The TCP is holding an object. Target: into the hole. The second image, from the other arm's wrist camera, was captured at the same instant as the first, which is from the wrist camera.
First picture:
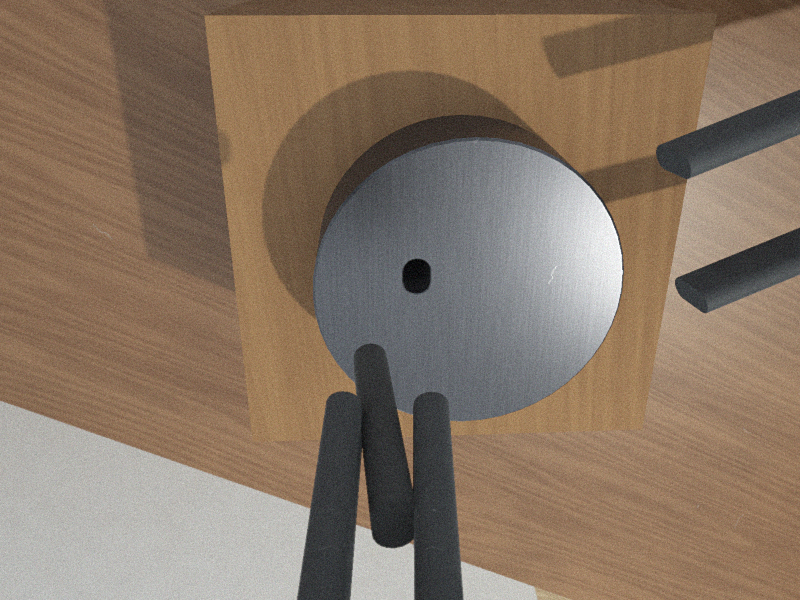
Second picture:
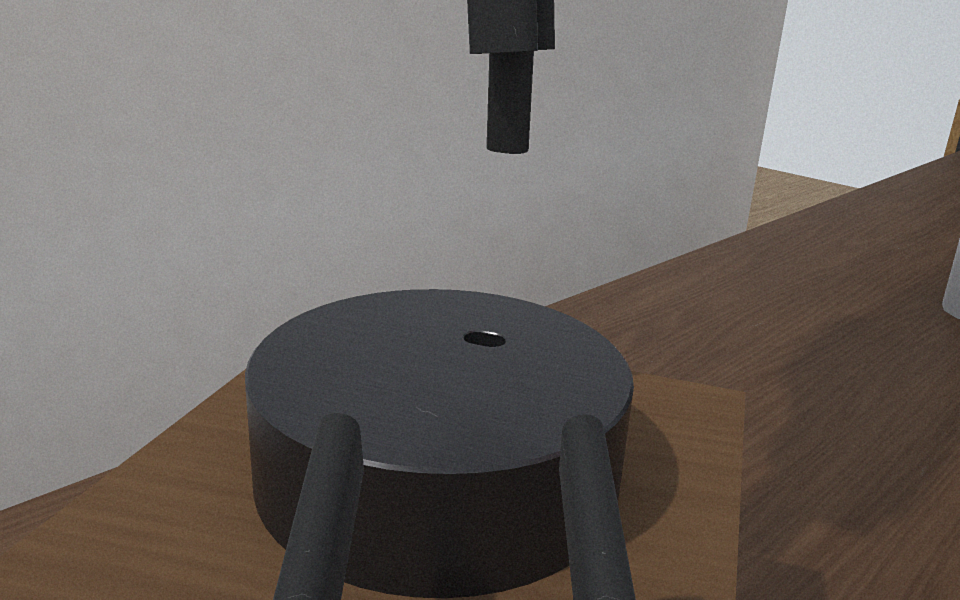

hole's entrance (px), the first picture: (416, 276)
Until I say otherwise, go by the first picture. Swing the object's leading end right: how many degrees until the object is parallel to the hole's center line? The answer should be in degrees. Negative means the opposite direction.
4
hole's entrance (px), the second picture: (484, 338)
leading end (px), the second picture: (507, 149)
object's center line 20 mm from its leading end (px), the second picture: (511, 61)
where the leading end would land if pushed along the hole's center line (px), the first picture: (368, 280)
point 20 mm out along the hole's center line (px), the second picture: (489, 260)
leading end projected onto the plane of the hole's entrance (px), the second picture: (497, 317)
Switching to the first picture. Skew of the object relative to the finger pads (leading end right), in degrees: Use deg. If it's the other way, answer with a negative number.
-7
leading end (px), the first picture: (370, 363)
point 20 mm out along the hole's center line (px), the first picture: (422, 309)
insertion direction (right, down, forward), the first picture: [-0.05, -0.43, 0.90]
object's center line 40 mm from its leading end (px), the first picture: (389, 490)
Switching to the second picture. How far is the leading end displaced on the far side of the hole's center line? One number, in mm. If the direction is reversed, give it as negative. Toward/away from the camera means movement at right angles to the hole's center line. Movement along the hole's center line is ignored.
12.9
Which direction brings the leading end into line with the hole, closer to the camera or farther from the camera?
closer
